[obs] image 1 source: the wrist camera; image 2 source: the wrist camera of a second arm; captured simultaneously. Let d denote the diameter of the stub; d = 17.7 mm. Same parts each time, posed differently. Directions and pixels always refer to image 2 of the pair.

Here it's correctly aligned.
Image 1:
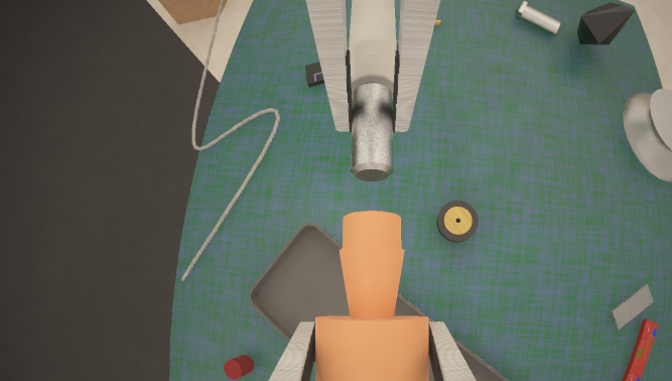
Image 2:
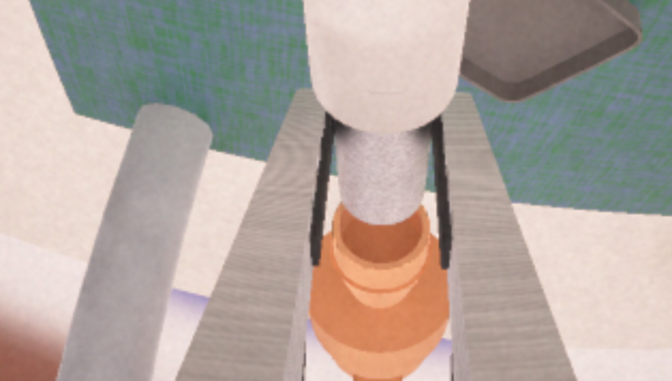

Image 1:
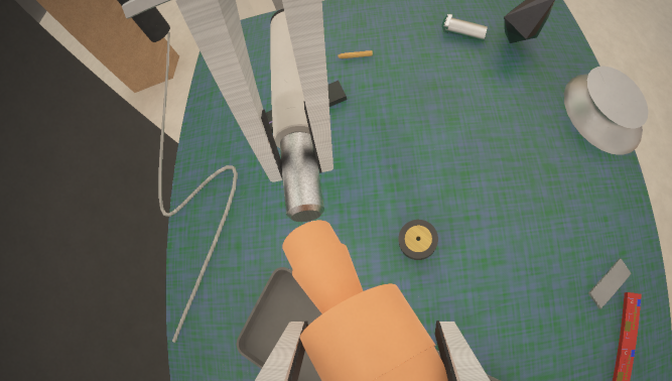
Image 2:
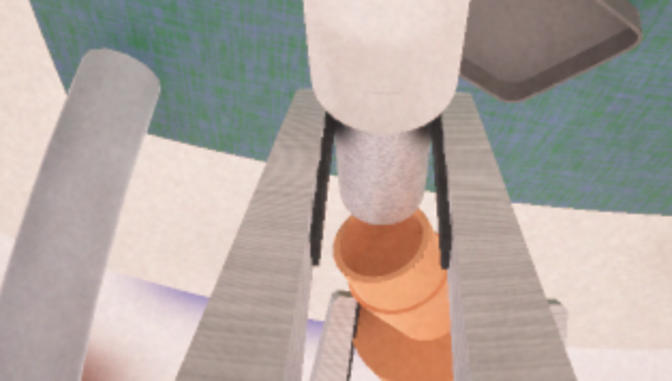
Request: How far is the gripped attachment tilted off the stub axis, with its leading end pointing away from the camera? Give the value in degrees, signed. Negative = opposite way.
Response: 10
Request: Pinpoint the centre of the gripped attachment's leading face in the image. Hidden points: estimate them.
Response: (380,239)
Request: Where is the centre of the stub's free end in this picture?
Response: (381,191)

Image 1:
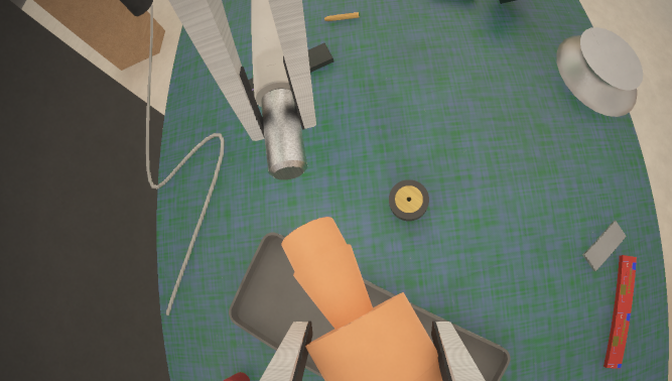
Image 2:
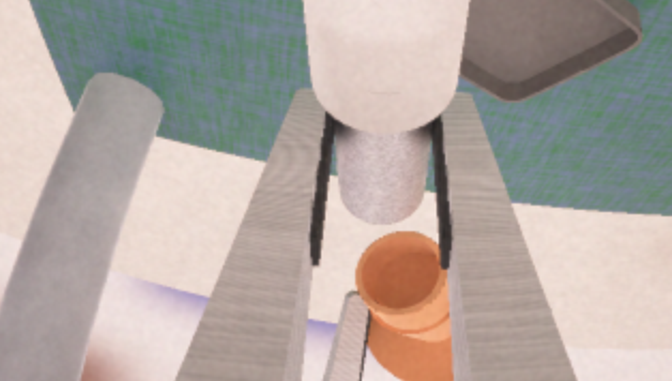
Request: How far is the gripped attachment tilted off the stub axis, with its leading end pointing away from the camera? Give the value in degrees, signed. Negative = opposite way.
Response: -1
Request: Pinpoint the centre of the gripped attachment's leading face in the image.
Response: (400,272)
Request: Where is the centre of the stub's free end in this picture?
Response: (381,191)
